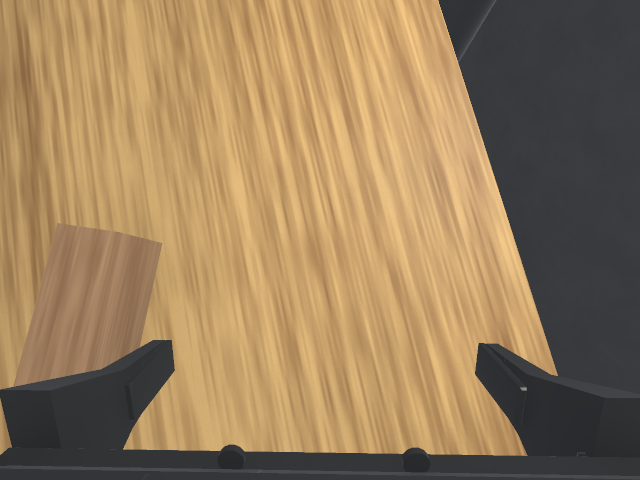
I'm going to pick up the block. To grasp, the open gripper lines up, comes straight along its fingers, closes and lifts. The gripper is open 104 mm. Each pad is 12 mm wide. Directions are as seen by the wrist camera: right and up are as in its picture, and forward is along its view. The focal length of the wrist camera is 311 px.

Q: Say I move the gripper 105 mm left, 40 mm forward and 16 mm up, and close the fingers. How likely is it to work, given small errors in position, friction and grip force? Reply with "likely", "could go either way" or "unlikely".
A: likely

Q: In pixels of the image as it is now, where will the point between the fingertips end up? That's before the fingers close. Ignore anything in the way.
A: [100, 291]

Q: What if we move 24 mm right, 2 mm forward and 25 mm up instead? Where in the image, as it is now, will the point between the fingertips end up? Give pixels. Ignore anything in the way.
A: [391, 282]

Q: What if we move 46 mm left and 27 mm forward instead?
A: [217, 333]

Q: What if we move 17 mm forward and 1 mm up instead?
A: [323, 336]

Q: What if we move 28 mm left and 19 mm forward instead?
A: [253, 339]

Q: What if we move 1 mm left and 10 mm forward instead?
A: [319, 346]

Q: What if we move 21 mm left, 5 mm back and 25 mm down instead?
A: [260, 439]

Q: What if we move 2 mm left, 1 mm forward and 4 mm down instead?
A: [318, 367]
